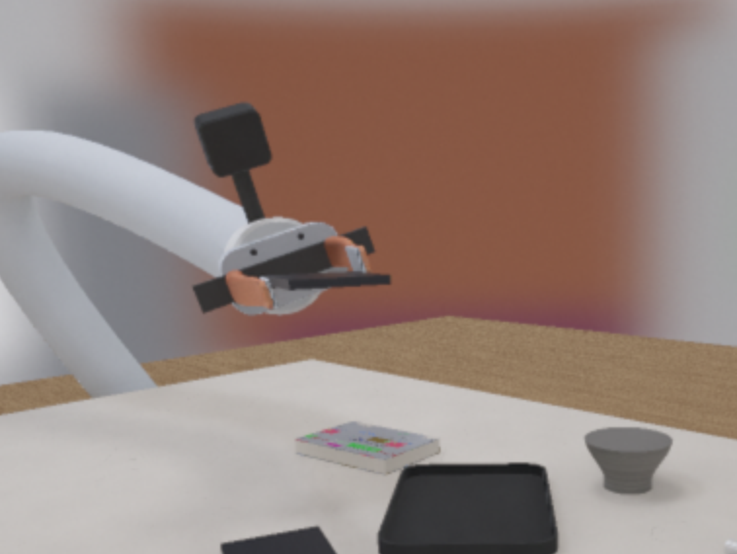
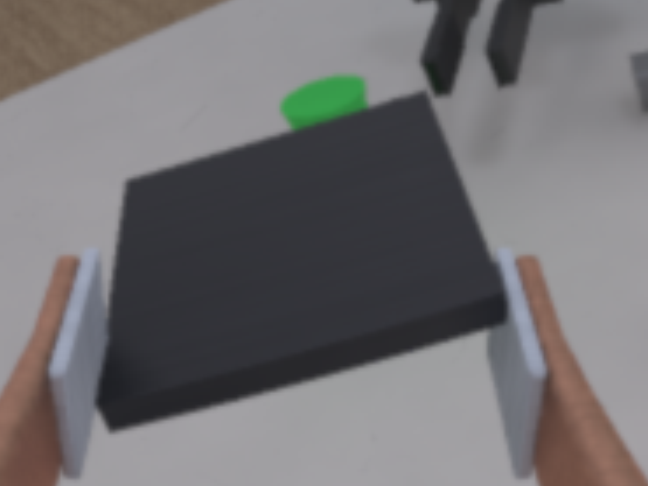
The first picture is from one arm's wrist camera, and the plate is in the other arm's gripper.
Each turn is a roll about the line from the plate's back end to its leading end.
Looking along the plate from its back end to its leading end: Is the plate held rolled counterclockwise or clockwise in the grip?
Counterclockwise

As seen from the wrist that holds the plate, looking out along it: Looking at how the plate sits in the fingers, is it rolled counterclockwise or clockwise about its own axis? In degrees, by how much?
Counterclockwise, 17.0 deg

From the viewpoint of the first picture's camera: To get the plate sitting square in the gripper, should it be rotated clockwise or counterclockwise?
Counterclockwise

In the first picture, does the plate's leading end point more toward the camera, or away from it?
Toward
